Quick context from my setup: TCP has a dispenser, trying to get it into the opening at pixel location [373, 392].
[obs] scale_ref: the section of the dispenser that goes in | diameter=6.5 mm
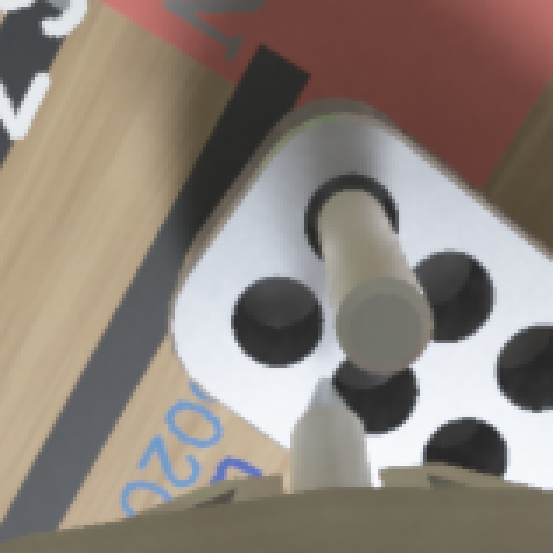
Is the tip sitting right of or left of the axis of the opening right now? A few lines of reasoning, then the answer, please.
Tip at (323, 381), opening at (373, 392)
Gap along the axis ≈ 2.2 mm
Pushed straight in, it lands at (323, 376)
Its miss has a component of 47.0 px left
Scale that way ≈ 8.79 px/mm
Offset = 47.0 / 8.79 = 5.3 mm
Final answer: Left

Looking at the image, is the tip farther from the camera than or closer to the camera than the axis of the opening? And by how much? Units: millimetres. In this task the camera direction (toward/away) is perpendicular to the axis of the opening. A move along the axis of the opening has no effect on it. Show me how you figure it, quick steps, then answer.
Tip at (323, 381), opening at (373, 392)
Gap along the axis ≈ 2.2 mm
Pushed straight in, it lands at (323, 376)
Its miss has a component of 25.1 px closer to the camera
Scale that way ≈ 8.51 px/mm
Offset = 25.1 / 8.51 = 2.9 mm
Final answer: 2.9 mm closer

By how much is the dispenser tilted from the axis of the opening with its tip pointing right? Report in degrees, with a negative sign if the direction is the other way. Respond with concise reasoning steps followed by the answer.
Tip at (323, 381)
30 mm back along its center line: (330, 470)
If it were straight, that would be at (333, 470)
The difference has a component of 3.3 px left
At about 11.03 px/mm, that's 3.3 / 11.03 = 0.3 mm
Its rear end leans asin(0.3 / 30) = 1° that way, so its tip points right
Final answer: 1

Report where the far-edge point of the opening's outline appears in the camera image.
(381, 435)

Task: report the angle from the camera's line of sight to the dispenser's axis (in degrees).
16

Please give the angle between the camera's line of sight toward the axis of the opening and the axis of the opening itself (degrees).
16

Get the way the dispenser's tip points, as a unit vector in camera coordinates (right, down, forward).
[-0.03, -0.38, 0.92]
